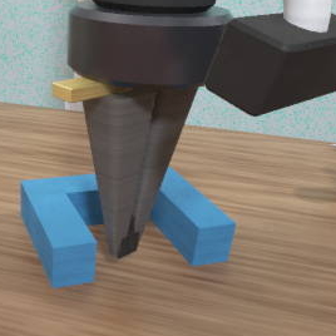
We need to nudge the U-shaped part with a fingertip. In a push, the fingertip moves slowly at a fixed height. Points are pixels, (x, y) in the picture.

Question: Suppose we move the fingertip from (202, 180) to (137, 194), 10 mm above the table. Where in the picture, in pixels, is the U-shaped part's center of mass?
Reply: (114, 213)

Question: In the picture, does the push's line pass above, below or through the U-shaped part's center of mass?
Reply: Above it

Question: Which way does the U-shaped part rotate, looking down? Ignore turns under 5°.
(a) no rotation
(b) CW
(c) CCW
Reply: c
